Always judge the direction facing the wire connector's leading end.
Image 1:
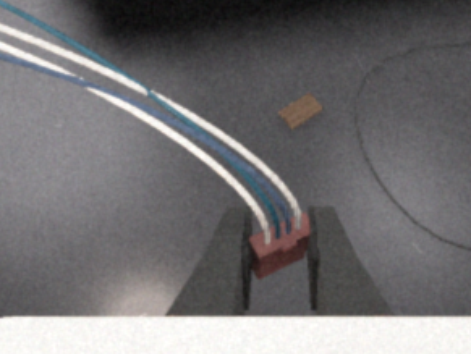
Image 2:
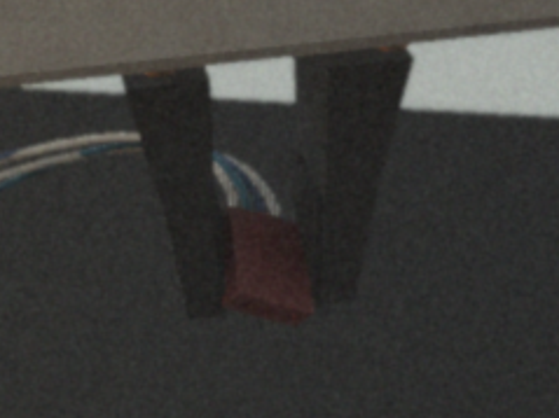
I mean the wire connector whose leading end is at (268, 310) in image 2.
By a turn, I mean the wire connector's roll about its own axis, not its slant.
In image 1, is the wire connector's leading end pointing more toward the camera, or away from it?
away
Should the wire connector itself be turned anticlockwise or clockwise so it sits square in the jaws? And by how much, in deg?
anticlockwise, 29.0 degrees
